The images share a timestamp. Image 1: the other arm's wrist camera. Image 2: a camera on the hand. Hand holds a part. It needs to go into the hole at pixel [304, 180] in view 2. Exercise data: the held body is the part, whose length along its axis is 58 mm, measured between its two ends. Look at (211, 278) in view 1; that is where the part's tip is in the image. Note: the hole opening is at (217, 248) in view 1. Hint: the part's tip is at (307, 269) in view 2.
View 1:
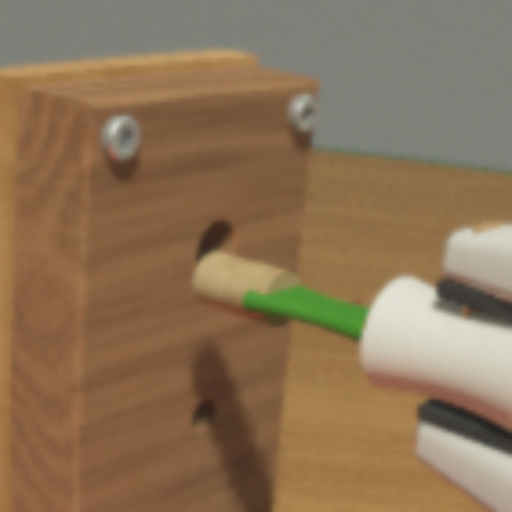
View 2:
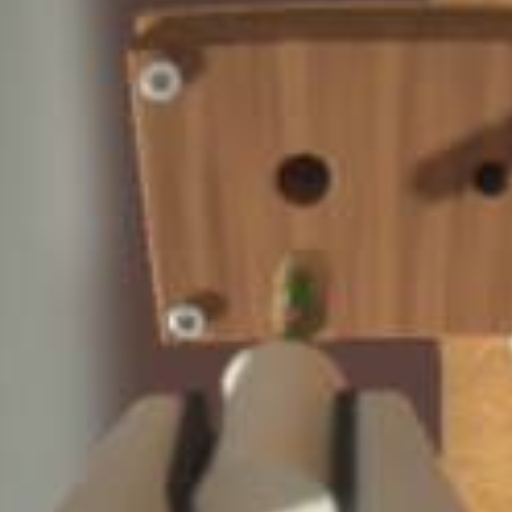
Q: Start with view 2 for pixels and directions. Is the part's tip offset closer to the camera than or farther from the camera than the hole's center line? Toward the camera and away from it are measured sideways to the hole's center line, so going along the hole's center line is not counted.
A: farther
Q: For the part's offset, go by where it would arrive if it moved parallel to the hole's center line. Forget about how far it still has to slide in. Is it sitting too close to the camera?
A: No
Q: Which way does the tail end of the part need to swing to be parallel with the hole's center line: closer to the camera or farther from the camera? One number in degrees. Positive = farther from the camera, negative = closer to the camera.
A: -1.5
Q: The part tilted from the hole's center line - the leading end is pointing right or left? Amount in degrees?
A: 2.9 degrees right
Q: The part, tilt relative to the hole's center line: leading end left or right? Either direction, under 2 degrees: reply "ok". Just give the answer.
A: right
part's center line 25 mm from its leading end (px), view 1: (340, 316)
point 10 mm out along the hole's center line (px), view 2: (302, 202)
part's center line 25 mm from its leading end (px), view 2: (292, 353)
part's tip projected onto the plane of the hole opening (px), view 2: (309, 245)
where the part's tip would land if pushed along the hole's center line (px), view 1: (167, 263)
